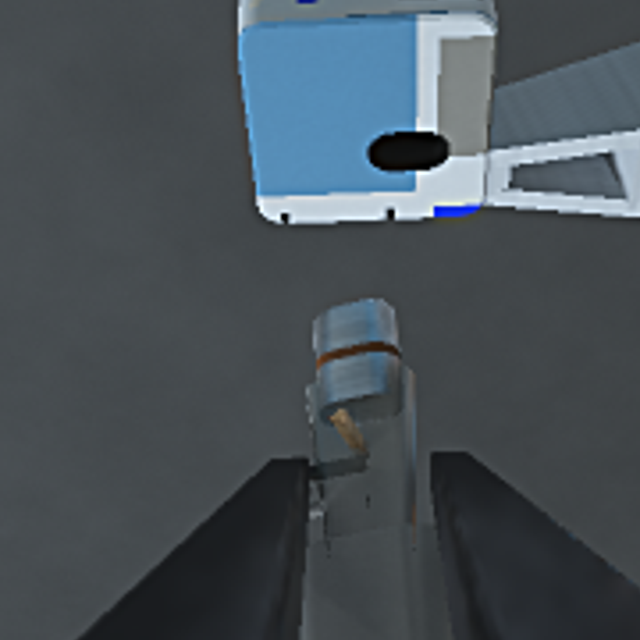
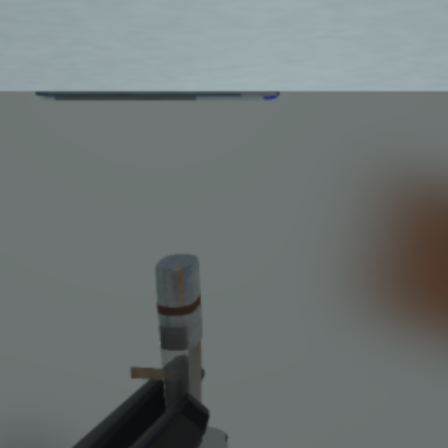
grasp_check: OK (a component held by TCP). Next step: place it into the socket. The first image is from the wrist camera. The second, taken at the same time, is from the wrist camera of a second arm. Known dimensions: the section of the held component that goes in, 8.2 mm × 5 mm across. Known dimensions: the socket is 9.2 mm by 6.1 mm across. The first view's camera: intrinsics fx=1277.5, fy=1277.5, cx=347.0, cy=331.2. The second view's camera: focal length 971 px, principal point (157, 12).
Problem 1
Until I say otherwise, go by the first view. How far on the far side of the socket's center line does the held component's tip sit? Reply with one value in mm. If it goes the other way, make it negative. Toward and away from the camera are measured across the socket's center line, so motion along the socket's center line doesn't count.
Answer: -1.1

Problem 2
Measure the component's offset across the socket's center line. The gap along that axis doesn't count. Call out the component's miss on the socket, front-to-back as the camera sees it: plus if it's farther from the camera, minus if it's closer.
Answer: -1.1 mm

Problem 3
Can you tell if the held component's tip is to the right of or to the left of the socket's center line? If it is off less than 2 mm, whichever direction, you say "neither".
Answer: Left

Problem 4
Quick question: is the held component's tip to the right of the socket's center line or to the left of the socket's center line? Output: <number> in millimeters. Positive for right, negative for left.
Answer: -6.5

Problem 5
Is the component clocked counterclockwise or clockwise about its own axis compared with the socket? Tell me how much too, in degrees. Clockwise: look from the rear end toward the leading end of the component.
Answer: Counterclockwise, 17°

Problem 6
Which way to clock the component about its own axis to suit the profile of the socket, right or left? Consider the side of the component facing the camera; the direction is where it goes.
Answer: Right

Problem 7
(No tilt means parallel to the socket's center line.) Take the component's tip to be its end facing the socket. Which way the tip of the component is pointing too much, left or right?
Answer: It points too much to the left.

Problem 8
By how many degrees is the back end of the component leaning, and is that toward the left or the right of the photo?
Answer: 2°, toward the right.

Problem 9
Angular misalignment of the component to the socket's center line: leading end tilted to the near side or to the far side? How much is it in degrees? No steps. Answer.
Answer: Near side, 3°

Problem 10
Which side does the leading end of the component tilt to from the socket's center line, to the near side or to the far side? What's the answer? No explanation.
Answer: Near side

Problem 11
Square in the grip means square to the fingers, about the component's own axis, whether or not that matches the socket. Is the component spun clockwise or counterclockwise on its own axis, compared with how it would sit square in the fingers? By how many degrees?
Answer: Counterclockwise, 17°
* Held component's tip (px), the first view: (354, 317)
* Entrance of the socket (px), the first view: (408, 152)
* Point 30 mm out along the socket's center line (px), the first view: (425, 375)
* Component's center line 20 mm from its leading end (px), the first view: (367, 500)
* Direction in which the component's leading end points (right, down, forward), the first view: [-0.05, -0.83, 0.56]
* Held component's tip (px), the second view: (177, 261)
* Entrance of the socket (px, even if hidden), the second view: (185, 92)
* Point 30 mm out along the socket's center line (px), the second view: (185, 326)
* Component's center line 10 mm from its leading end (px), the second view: (181, 335)
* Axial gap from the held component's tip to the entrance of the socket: 23.4 mm
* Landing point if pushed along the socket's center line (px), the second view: (177, 87)
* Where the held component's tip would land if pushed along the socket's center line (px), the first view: (348, 148)

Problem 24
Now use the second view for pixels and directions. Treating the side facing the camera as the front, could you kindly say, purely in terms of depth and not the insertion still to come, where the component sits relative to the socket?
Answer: Behind it
